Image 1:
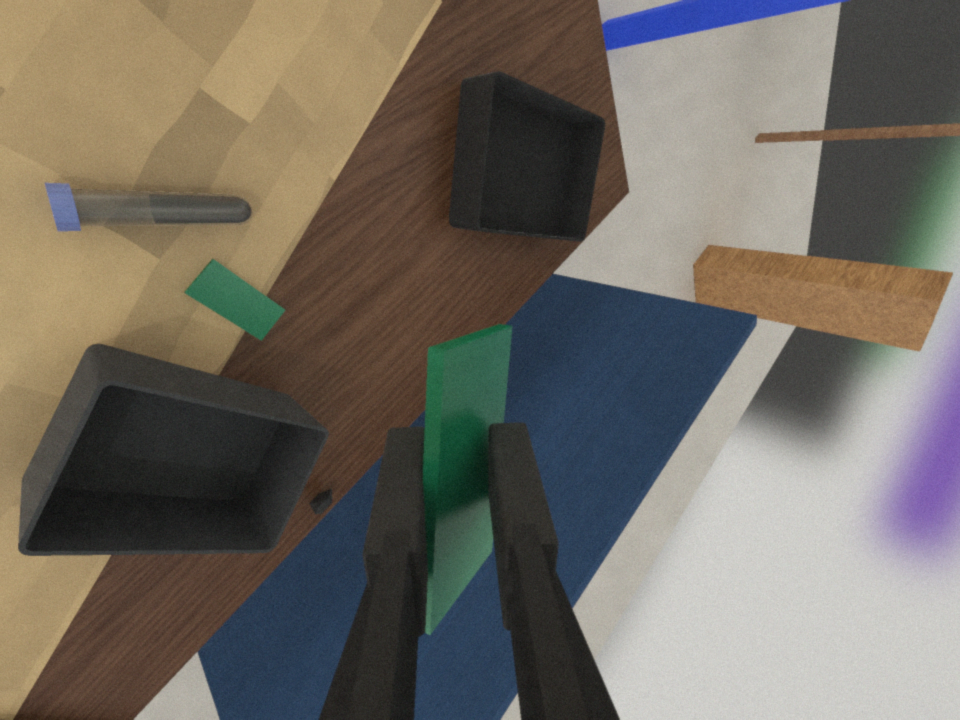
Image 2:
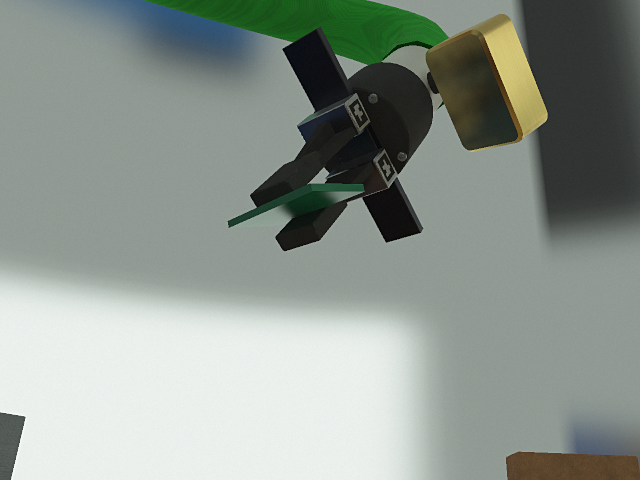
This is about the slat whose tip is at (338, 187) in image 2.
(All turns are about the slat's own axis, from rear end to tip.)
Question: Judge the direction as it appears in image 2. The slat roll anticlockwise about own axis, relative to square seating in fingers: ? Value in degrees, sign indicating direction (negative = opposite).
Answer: -30.5
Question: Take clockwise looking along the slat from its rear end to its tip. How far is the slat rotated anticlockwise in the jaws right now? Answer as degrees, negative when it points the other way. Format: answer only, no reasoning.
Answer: 30.5
